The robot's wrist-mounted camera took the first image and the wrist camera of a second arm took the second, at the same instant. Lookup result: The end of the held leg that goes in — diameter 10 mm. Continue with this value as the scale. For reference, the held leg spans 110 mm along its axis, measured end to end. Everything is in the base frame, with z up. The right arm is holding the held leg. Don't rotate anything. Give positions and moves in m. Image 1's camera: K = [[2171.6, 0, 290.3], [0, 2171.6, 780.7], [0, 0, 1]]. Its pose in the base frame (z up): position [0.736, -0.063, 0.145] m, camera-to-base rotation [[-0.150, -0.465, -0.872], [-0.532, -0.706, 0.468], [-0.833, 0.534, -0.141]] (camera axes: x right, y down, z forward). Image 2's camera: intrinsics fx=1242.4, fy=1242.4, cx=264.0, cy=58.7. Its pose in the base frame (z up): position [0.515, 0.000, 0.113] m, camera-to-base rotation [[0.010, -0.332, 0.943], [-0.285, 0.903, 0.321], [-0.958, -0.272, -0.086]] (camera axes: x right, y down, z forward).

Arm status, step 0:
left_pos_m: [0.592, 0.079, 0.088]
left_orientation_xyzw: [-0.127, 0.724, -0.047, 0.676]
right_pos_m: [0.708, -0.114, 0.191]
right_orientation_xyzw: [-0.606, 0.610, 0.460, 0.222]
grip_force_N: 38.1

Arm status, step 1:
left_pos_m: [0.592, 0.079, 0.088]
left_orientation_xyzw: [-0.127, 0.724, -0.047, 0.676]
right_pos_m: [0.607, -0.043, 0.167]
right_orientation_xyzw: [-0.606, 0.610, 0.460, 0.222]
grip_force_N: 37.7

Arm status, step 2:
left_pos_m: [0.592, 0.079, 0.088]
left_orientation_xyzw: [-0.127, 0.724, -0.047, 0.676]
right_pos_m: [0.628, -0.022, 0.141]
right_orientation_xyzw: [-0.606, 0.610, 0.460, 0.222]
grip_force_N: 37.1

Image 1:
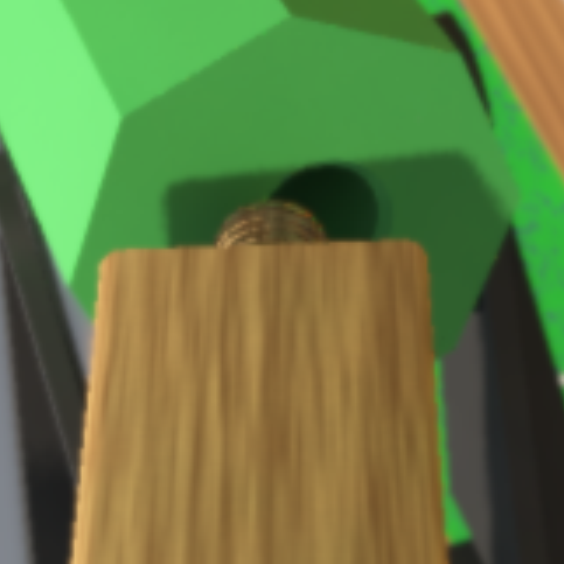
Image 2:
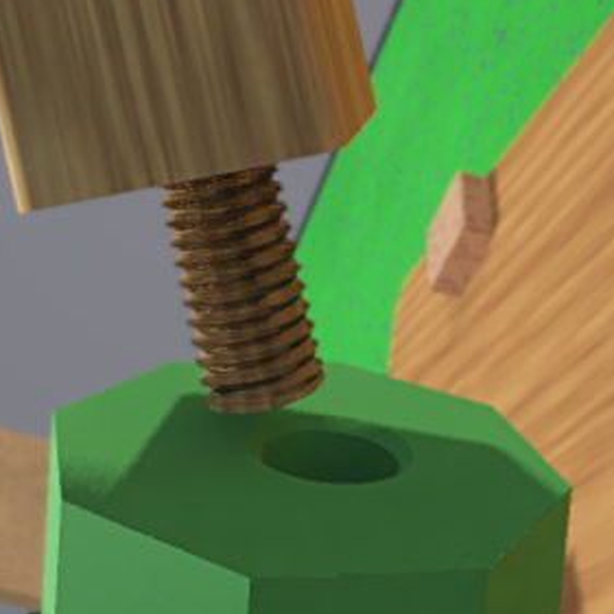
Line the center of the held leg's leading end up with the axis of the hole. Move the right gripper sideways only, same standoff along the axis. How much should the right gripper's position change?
[-0.002, -0.002, -0.005]

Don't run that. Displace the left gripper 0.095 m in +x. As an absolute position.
[0.687, 0.079, 0.088]
